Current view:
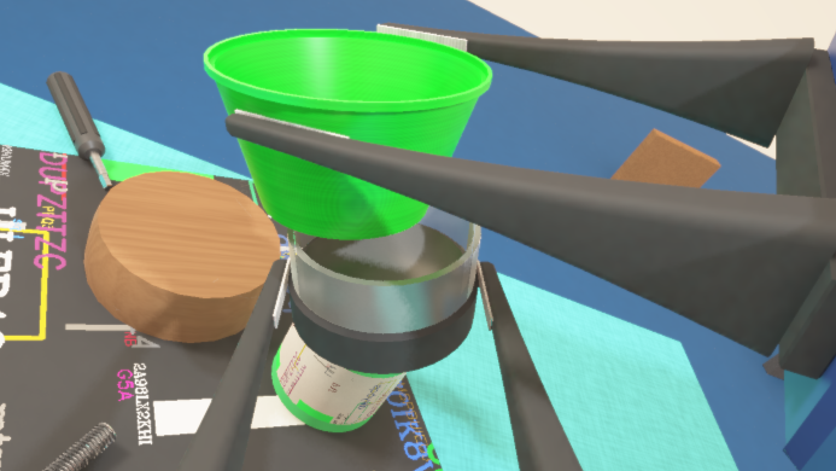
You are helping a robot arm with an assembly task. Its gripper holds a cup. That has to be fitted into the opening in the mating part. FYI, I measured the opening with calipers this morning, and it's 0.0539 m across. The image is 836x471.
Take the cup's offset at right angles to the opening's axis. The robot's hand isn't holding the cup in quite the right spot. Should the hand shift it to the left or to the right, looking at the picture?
It should shift it to the right.

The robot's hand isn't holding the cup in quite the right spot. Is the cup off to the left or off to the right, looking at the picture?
It's off to the left.

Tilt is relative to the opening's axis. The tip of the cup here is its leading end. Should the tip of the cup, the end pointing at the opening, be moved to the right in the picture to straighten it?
Yes

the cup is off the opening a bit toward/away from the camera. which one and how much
away, 7.8 mm

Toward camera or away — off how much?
7.8 mm away from the camera.

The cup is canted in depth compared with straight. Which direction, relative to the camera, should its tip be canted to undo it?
Away from the camera
